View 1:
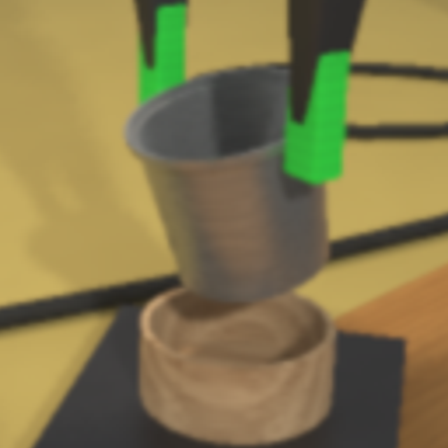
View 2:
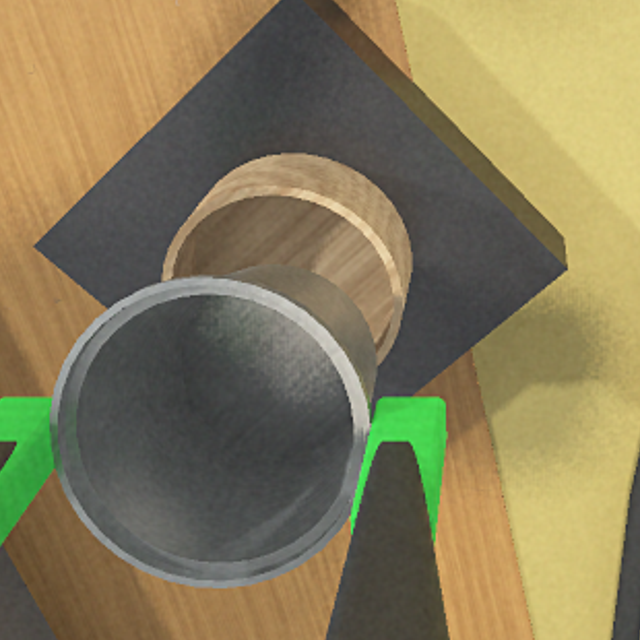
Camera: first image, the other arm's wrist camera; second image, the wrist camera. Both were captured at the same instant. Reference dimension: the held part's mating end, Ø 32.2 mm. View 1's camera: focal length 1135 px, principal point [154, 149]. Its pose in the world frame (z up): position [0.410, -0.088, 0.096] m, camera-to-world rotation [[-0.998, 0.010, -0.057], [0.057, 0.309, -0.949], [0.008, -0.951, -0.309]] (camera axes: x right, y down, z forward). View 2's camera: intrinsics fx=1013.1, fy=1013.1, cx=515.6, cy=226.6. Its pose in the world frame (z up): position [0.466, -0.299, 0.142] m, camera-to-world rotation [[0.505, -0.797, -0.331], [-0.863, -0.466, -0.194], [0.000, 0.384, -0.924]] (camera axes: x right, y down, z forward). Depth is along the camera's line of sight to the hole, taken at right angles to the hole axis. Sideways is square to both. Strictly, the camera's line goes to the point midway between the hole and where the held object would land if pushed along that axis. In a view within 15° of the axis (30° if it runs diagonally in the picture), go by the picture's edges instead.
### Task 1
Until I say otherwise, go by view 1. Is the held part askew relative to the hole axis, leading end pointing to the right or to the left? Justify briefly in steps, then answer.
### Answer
Leading end at [253, 257]
30 mm back along its center line: [228, 133]
If it were straight, that would be at [258, 122]
The difference has a component of 29.3 px to the left
At about 4.98 px/mm, that's 29.3 / 4.98 = 5.9 mm
Its back end leans asin(5.9 / 30) = 11° that way, so its leading end points to the right
So: right
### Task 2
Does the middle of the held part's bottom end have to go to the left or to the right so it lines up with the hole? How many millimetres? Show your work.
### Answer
Leading end at [253, 257], hole at [237, 322]
Gap along the axis ≈ 13.3 mm
Pushed straight in, it lands at [251, 314]
Its miss has a component of 13.5 px to the right
Scale that way ≈ 4.7 px/mm
Offset = 13.5 / 4.7 = 2.9 mm
So: 2.9 mm left
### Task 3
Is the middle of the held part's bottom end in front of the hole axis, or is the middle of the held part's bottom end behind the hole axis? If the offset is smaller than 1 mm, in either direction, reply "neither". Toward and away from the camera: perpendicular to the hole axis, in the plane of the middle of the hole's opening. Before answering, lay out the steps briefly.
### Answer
View 1: leading end at [253, 257], hole at [237, 322]
View 2: leading end at [276, 363], hole at [282, 298]
Let g be the gap along the axis, d the offset away from view 1's camera, and s the offset to the right in view 1
s ≈ 2.9 mm
In view 1 it looks 13.8 mm out along the axis: 0.89 g + 0.45 d = 13.8
In view 2 it looks 3.6 mm across the axis (right is positive): 0.98 d - 0.2 s = 3.6
Solving: g = 13.3 mm, d = 4.3 mm
So: behind
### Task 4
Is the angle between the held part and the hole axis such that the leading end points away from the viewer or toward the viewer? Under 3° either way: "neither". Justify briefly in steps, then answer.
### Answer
If it were straight, the held part would be seen about 67° from end-on
It's seen about 57° from end-on
Its back end leans 67 - 57 = 10° toward the viewer, so its leading end points away from the viewer
So: away
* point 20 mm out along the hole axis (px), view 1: [240, 235]
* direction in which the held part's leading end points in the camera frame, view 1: [0.20, 0.87, 0.44]
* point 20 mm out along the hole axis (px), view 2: [254, 357]
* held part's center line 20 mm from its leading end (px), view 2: [242, 400]
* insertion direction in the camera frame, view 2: [0.00, -0.38, 0.92]
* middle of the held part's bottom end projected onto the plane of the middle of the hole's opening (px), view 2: [293, 323]
